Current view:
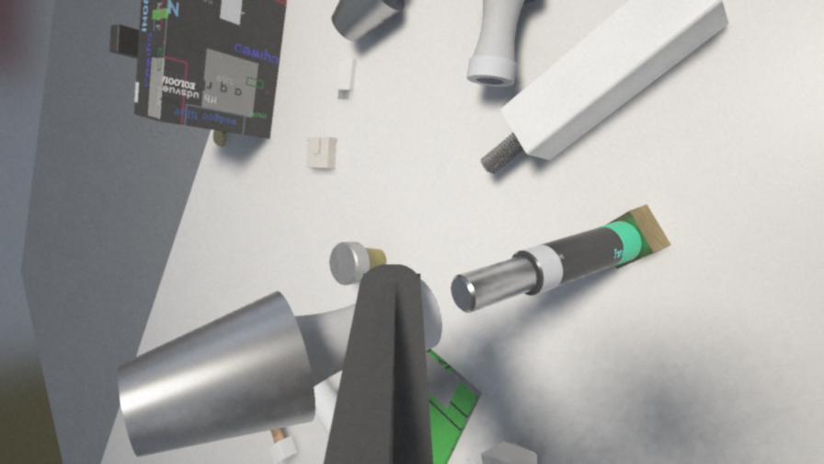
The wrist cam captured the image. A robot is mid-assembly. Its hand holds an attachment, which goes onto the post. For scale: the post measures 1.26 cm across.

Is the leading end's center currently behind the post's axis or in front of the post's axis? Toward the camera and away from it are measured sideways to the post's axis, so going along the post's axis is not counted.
Behind

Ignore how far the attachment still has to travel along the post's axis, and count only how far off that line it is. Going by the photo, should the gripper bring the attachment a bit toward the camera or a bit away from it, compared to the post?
A bit toward the camera, 2 mm.

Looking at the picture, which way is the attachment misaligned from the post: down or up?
Down

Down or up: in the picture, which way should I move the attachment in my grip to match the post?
up

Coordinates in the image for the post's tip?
(460, 294)

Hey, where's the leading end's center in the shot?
(421, 311)

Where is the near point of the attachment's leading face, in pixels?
(439, 305)

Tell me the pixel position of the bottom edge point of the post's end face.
(466, 310)

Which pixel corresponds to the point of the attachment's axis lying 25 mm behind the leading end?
(345, 337)

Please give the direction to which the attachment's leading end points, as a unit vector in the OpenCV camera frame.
[0.85, -0.19, 0.50]

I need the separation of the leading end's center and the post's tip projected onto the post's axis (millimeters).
14

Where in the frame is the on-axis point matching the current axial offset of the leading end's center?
(422, 307)

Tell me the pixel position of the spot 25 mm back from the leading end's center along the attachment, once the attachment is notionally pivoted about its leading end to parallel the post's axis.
(345, 337)

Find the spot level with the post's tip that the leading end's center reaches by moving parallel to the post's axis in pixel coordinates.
(459, 298)
